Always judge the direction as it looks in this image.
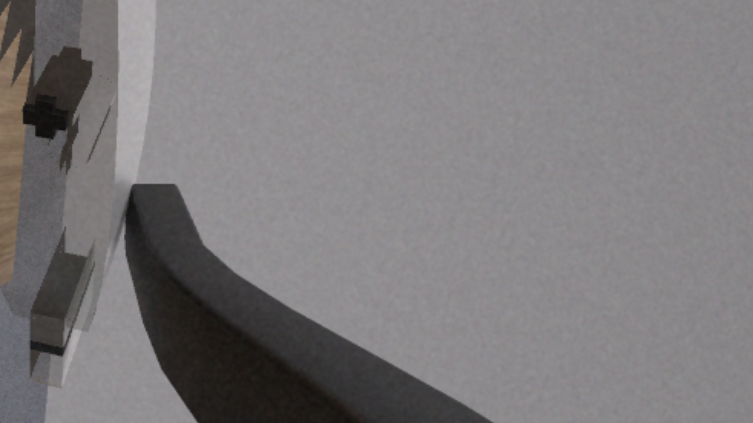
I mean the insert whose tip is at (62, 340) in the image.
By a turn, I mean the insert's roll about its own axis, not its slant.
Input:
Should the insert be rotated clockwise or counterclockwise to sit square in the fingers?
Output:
counterclockwise
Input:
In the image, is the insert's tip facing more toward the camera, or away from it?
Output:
away
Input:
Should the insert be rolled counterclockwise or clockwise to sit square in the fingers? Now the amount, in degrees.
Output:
18 deg counterclockwise
